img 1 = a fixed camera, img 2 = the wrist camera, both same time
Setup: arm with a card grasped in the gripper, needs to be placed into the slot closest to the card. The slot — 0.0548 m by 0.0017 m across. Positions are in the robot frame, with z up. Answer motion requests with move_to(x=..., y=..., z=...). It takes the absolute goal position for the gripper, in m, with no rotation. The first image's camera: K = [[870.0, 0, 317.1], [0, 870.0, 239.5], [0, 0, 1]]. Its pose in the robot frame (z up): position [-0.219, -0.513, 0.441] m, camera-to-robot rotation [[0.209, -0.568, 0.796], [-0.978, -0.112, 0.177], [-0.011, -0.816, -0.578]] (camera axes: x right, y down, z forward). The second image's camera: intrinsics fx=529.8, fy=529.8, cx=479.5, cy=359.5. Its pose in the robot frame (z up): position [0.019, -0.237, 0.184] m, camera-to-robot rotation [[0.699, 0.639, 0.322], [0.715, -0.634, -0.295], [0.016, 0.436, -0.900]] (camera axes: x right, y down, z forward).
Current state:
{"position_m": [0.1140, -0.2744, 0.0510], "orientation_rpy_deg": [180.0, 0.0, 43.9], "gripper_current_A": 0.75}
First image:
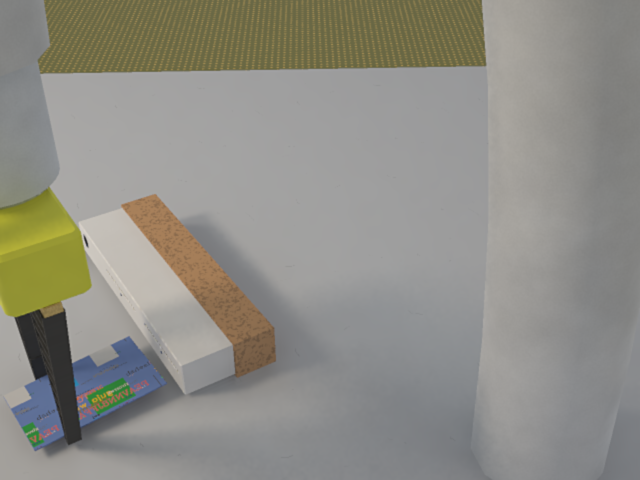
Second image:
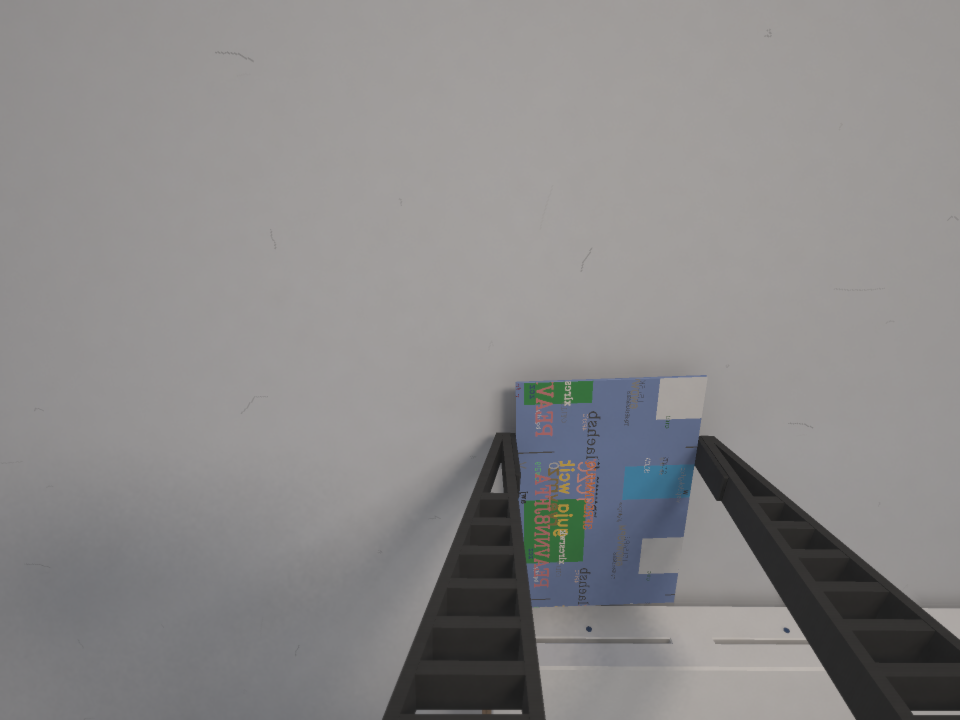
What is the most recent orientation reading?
[180.0, 0.0, 43.9]
